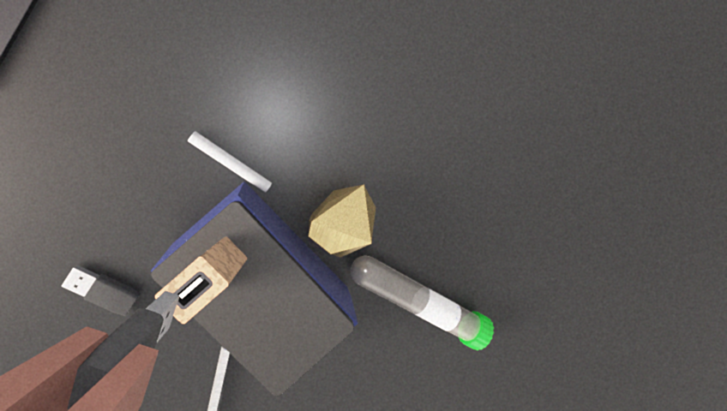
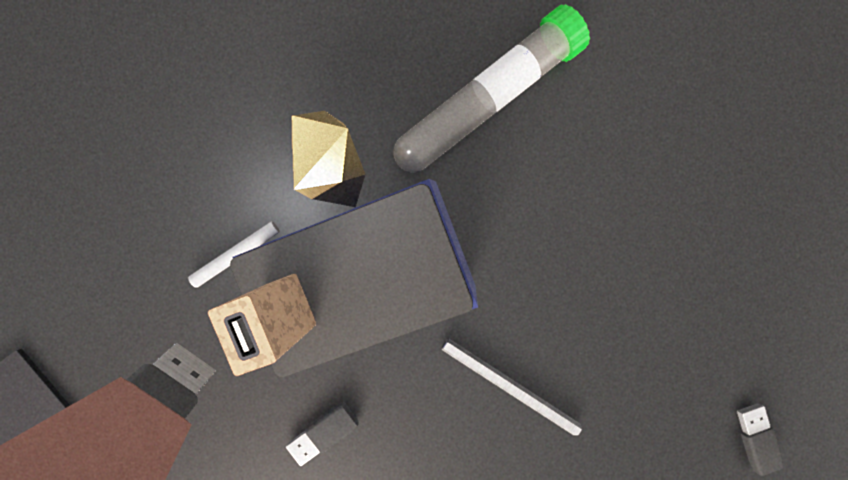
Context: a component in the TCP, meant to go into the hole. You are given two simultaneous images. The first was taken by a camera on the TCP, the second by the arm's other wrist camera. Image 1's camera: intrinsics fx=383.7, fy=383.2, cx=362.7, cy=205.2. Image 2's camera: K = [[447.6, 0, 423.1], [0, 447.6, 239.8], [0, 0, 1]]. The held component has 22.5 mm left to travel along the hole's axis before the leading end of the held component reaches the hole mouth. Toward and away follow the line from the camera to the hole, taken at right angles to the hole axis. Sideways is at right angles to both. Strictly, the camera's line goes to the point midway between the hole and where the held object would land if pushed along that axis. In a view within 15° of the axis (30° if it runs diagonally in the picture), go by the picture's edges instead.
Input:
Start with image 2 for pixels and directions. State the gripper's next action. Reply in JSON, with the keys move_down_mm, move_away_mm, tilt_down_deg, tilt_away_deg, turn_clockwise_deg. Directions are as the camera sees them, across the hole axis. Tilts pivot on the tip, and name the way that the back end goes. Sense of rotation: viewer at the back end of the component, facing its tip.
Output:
{"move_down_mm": 1.4, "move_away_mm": -1.1, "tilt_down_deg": -10, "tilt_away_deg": 0, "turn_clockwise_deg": 27}

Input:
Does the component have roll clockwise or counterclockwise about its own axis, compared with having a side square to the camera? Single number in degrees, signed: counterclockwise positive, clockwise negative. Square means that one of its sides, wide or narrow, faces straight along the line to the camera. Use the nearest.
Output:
3
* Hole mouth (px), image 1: (191, 290)
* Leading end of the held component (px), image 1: (167, 309)
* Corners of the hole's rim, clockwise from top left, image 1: (173, 297), (200, 273), (210, 283), (183, 306)
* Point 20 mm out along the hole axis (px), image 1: (170, 312)
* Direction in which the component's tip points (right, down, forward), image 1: [-0.01, -0.25, 0.97]
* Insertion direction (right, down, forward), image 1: [-0.12, -0.11, 0.99]
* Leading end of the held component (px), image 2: (191, 362)
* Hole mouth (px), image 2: (241, 336)
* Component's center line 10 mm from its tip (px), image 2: (170, 384)
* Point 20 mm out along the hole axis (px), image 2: (203, 360)
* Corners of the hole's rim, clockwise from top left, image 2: (226, 320), (241, 315), (256, 352), (242, 357)
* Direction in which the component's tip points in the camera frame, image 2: [-0.01, -0.25, 0.97]
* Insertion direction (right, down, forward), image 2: [0.09, -0.11, 0.99]
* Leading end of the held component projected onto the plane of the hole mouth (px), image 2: (236, 334)
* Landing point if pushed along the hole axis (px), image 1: (191, 285)

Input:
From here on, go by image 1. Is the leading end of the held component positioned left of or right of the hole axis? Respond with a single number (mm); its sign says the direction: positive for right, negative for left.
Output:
0.0
